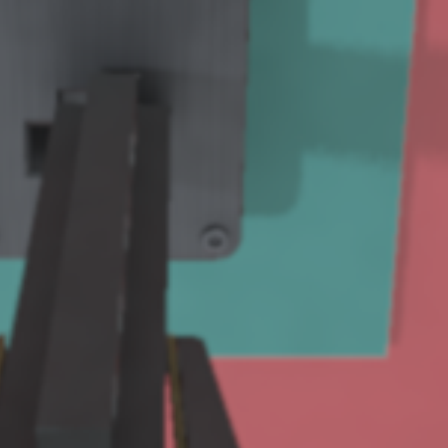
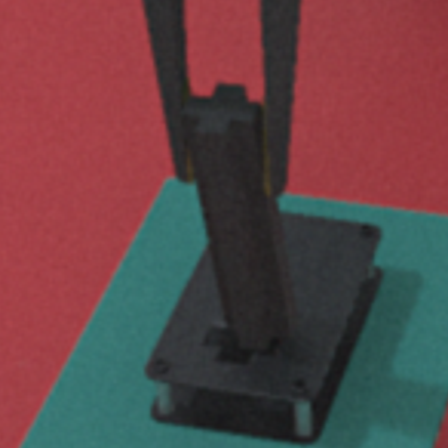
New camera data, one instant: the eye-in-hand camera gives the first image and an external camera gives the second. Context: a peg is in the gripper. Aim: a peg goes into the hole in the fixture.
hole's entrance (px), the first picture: (89, 149)
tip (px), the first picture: (113, 124)
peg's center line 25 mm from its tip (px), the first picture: (106, 197)
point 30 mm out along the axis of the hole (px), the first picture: (83, 222)
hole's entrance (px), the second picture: (243, 338)
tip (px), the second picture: (262, 325)
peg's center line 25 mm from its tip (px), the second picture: (252, 270)
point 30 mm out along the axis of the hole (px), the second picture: (236, 265)
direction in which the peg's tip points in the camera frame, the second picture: [0.07, 0.62, 0.78]
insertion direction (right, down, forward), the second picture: [0.01, 0.70, 0.71]
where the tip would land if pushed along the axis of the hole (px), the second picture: (263, 329)
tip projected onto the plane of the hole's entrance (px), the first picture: (113, 120)
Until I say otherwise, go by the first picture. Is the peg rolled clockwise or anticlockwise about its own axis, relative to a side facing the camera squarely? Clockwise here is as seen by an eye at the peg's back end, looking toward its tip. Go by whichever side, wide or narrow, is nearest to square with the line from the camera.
anticlockwise
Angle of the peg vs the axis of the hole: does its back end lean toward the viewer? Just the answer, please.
no
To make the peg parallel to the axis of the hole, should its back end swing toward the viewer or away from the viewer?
toward
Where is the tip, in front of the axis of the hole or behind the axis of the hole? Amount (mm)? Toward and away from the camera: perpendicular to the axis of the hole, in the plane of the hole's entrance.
6.4 mm in front
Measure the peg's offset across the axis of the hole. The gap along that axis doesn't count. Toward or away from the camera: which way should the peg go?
Away from the camera
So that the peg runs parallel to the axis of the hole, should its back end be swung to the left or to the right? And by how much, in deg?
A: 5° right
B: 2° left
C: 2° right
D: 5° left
C
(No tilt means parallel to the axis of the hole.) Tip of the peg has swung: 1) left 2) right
2
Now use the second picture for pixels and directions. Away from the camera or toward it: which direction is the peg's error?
Away from the camera.
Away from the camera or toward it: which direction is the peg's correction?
Toward the camera.
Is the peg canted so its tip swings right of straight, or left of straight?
Right
